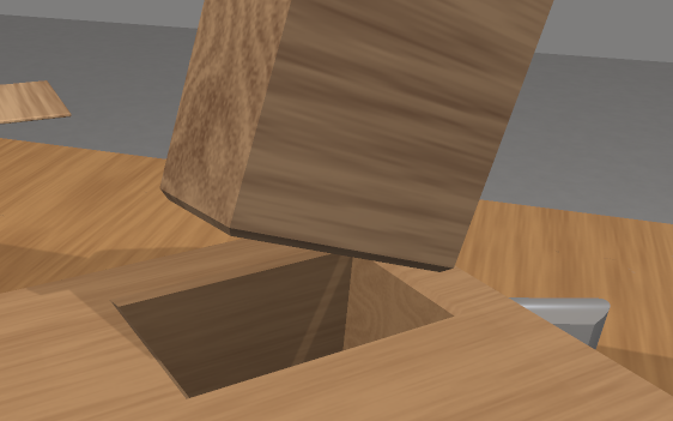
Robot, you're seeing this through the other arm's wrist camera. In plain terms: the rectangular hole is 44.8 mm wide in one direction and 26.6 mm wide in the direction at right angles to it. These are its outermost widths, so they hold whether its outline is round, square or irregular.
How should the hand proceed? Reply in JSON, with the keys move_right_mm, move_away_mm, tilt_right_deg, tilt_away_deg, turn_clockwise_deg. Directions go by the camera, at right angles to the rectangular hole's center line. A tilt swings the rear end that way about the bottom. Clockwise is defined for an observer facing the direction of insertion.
{"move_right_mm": -2.6, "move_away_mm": -1.9, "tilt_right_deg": -13, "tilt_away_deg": -17, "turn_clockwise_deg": -1}
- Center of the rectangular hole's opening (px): [285, 306]
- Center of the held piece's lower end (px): [306, 236]
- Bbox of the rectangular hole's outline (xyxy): [117, 243, 456, 392]
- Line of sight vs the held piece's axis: 82 degrees
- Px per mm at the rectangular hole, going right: 6.5
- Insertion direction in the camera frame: [0.00, 0.83, 0.56]
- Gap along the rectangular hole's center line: 10.9 mm
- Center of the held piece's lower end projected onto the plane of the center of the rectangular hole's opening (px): [302, 301]
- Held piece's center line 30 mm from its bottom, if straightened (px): [321, 17]
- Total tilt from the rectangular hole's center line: 22 degrees
